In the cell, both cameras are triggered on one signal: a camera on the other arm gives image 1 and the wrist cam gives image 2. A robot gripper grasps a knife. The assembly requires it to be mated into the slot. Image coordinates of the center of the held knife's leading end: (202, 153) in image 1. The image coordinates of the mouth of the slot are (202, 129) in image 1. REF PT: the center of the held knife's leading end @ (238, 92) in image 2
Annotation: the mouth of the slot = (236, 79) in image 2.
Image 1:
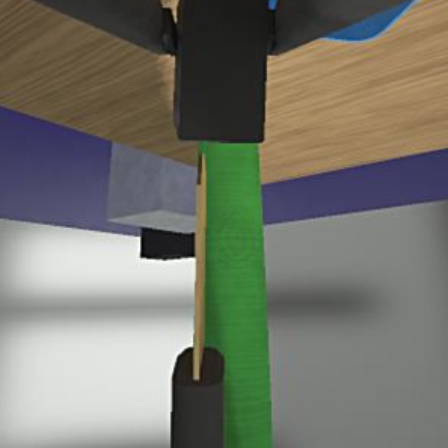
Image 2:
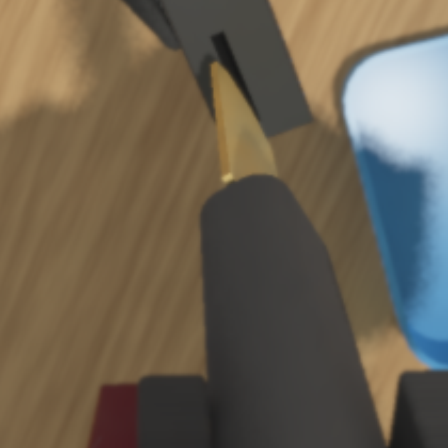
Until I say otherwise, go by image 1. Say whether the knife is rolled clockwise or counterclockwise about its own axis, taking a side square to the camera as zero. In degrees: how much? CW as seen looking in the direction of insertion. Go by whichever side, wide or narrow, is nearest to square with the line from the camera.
Counterclockwise, 4 degrees
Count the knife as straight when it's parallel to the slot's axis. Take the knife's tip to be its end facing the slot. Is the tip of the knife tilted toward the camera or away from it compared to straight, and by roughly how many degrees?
Away from the camera, 8°
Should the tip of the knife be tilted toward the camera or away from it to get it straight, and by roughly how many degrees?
Toward the camera, 8°
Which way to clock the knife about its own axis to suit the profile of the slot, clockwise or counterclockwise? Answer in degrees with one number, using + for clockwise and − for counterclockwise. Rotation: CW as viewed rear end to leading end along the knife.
9
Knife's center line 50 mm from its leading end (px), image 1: (199, 329)
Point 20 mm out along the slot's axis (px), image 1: (200, 196)
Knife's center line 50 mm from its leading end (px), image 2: (259, 206)
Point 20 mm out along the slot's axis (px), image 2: (246, 126)
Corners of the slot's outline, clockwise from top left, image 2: (209, 36), (223, 30), (261, 120), (247, 125)
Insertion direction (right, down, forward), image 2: [-0.04, -0.42, 0.90]
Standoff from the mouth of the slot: 7.1 mm
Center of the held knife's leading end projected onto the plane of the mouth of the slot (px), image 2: (235, 77)
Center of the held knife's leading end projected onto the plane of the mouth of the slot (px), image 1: (202, 130)
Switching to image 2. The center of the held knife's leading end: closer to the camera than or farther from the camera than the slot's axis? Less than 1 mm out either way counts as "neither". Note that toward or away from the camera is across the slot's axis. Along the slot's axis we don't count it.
neither
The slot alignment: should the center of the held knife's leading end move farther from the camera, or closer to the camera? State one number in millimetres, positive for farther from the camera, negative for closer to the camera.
0.5
